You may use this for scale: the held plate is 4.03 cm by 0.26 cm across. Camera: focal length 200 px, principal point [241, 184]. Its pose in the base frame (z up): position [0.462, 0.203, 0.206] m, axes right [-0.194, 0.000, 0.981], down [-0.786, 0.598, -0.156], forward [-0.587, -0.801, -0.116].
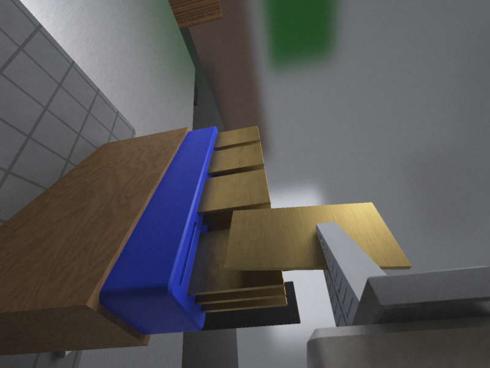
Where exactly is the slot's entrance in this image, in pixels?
[189, 249]
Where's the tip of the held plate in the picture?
[229, 236]
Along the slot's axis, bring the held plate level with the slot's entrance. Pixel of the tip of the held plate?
[191, 241]
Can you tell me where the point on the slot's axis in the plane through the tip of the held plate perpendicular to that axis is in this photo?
[228, 244]
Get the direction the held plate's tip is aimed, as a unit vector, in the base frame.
[0.03, -0.09, -1.00]
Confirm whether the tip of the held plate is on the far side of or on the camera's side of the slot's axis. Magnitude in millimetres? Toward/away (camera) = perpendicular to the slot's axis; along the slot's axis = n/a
far side, 3.4 mm
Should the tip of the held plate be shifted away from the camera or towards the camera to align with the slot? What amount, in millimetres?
towards, 3.4 mm
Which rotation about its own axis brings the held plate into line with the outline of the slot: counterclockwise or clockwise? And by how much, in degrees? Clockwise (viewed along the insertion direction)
0°
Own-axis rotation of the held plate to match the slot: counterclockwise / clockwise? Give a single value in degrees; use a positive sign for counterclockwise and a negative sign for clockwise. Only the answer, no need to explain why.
0
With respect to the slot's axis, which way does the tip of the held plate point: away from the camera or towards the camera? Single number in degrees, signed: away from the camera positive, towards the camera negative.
2
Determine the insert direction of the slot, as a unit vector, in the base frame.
[0.00, 0.00, -1.00]
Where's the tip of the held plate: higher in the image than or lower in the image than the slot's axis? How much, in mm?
higher, 4.3 mm
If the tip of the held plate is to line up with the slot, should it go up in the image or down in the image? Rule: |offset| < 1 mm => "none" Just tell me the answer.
down
